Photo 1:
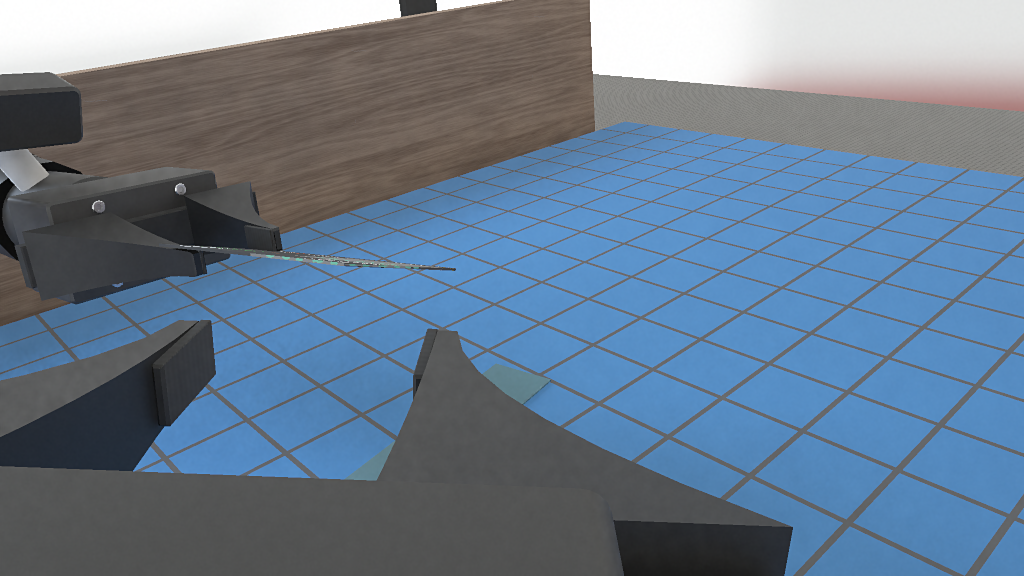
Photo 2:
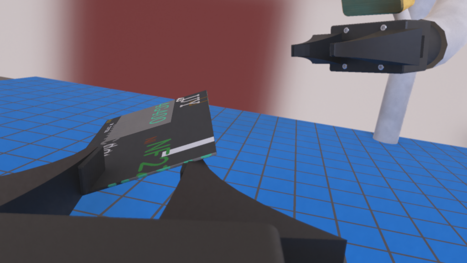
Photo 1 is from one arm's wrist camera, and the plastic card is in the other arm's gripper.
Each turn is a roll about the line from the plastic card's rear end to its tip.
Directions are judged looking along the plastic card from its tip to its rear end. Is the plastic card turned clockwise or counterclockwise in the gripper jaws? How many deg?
clockwise, 18.1°
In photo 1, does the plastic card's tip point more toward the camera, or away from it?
toward
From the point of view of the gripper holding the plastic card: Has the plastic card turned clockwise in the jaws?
no
